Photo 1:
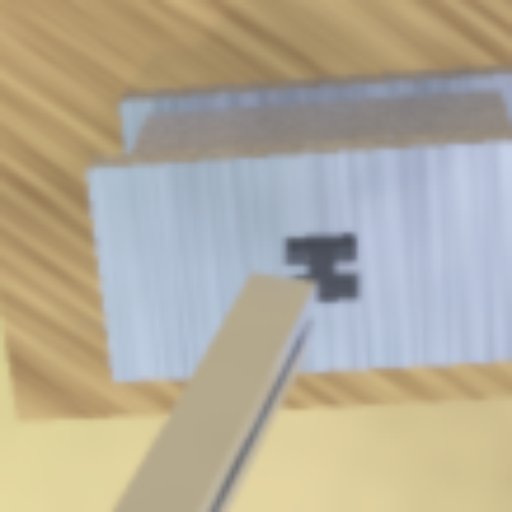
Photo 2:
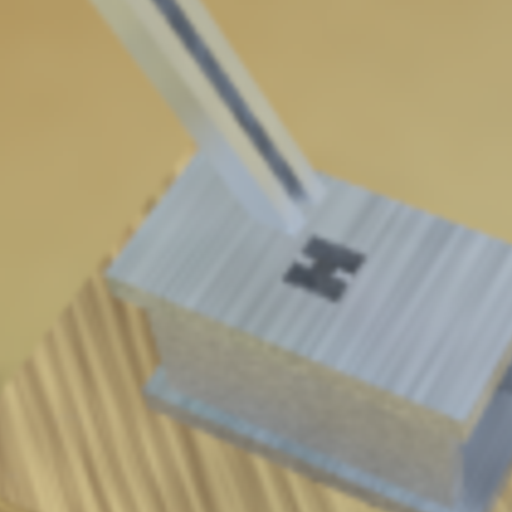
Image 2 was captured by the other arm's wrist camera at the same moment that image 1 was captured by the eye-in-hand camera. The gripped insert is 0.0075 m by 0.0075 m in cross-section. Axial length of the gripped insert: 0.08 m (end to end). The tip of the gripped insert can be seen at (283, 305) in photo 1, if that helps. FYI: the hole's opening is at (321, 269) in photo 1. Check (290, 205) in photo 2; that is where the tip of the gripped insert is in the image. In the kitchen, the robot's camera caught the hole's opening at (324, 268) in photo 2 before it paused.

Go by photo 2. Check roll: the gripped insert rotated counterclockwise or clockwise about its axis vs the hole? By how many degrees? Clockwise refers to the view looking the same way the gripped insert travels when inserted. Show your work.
Across its tip, its midline runs from (274, 227) to (305, 182)
Matched to the hole, that would run from (276, 228) to (303, 182)
So it's rolled about 7° clockwise
Final answer: 7 degrees clockwise
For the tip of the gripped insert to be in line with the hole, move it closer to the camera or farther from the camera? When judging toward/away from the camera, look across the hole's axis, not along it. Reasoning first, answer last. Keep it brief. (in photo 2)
Photo 2: tip at (290, 205), hole at (324, 268)
Photo 1: tip at (283, 305), hole at (321, 269)
Let g be the gap along the axis, d the offset away from photo 2's camera, and s the offset to the right in photo 2
s ≈ -3.0 mm
In photo 2 it looks 8.8 mm out along the axis: 0.6 g + 0.8 d + 0.01 s = 8.8
In photo 1 it looks 4.3 mm out along the axis: 0.37 g - 0.67 d - 0.65 s = 4.3
Solving: g = 11.2 mm, d = 2.7 mm
Final answer: Closer
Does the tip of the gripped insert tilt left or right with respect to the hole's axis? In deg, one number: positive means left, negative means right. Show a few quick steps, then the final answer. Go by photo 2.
Tip at (290, 205)
30 mm back along its center line: (188, 61)
If it were straight, that would be at (262, 46)
The difference has a component of 75.6 px left
At about 8.62 px/mm, that's 75.6 / 8.62 = 8.8 mm
Its back end leans asin(8.8 / 30) = 17° that way, so its tip points right
Final answer: -17
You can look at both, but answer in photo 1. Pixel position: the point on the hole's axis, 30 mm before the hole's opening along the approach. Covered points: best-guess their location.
(315, 376)
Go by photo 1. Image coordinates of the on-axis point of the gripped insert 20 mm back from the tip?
(229, 407)
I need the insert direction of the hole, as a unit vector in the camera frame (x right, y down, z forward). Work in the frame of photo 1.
[0.18, -0.35, 0.92]
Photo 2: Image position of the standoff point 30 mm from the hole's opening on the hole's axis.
(301, 121)
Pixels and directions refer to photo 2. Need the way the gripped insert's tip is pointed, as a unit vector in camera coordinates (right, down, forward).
[0.32, 0.58, 0.74]
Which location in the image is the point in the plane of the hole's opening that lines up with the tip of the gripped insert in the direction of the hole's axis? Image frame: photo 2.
(299, 256)
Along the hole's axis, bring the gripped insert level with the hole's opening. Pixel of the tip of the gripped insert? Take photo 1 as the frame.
(287, 268)
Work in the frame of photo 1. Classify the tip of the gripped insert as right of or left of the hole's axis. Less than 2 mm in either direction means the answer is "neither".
Left
